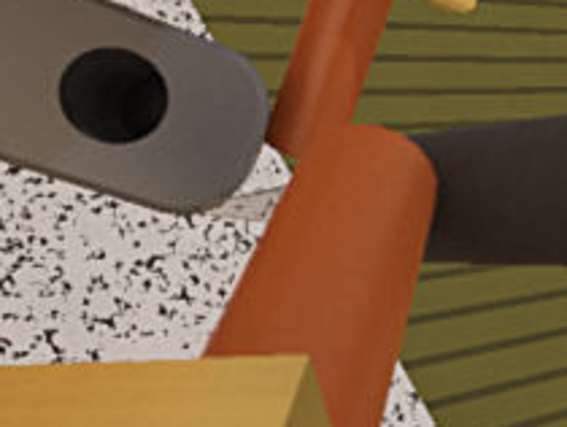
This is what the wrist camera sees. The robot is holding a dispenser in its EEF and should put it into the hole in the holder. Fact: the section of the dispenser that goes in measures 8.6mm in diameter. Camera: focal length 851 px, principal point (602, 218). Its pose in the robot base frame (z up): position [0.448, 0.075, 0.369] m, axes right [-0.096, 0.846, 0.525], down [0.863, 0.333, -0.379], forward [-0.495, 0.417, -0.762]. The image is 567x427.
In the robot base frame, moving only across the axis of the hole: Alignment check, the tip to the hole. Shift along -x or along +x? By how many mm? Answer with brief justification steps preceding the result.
Move right ≈ -10.8 mm, along [-0.29, 0.93, 0.23]
Move toward the bottom of the picture ≈ -15.2 mm, along [0.82, 0.37, -0.44]
x: -10.8 × -0.29 + -15.2 × 0.82 = -9.3 mm
Final answer: 9.3 mm -x
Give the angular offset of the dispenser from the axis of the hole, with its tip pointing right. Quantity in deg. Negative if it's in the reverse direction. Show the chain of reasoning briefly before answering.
Tip at (207, 208)
50 mm back along its center line: (438, 197)
If it were straight, that would be at (160, 249)
The difference has a component of 278.9 px right
At about 11.56 px/mm, that's 278.9 / 11.56 = 24.1 mm
Its tail end leans asin(24.1 / 50) = 29° that way, so its tip points left
Final answer: -29
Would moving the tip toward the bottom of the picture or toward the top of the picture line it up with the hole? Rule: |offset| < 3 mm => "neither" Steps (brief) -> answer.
Tip at (207, 208), hole at (114, 95)
Gap along the axis ≈ 0.9 mm
Pushed straight in, it lands at (207, 208)
Its miss has a component of 112.8 px toward the bottom of the picture
Scale that way ≈ 7.4 px/mm
Offset = 112.8 / 7.4 = 15.2 mm
Final answer: up
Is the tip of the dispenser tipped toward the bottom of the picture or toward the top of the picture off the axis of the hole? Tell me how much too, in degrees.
4° down
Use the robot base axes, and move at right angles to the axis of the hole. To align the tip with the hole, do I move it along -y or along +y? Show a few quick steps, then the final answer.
Move right ≈ -10.8 mm, along [-0.29, 0.93, 0.23]
Move toward the bottom of the picture ≈ -15.2 mm, along [0.82, 0.37, -0.44]
y: -10.8 × 0.93 + -15.2 × 0.37 = -15.7 mm
Final answer: -y
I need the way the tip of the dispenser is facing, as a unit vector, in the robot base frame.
[-0.24, -0.37, -0.90]
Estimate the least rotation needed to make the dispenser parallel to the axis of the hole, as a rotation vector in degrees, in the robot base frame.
[22, 14, -12]
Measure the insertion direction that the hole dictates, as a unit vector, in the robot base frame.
[-0.49, 0.06, -0.87]
